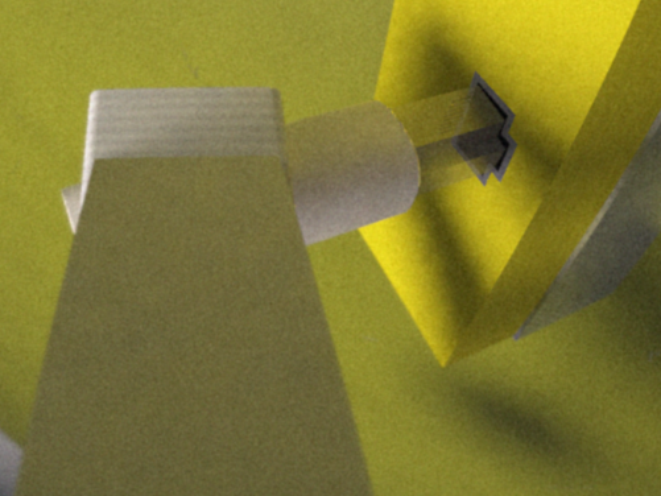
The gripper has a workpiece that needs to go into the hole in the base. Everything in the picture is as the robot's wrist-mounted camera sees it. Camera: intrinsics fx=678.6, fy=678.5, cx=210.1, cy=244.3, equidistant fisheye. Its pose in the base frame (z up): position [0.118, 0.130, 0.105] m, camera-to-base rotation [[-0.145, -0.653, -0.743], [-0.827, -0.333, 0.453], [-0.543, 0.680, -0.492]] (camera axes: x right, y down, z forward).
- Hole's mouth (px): (480, 130)
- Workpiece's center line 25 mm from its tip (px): (322, 176)
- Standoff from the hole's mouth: 0.2 mm
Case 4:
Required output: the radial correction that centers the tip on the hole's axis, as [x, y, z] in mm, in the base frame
[0.0, -0.2, 0.1]
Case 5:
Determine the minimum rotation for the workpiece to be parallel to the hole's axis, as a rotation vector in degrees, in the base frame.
[0, 1, -1]
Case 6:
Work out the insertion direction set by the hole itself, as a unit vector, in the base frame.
[-0.10, -0.58, -0.81]
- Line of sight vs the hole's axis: 53.5°
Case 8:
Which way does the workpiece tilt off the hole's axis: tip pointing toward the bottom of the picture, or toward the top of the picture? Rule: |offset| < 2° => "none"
none
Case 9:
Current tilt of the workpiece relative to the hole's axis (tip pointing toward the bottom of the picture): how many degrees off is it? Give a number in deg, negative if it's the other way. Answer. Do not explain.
-0.5
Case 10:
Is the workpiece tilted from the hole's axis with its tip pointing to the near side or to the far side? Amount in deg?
Near side, 0.7°
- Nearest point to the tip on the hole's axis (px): (479, 130)
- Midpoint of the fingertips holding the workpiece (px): (186, 168)
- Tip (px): (478, 129)
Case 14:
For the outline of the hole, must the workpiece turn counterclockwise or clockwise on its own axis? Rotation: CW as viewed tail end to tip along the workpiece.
Counterclockwise
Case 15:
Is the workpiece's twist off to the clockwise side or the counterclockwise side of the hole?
clockwise
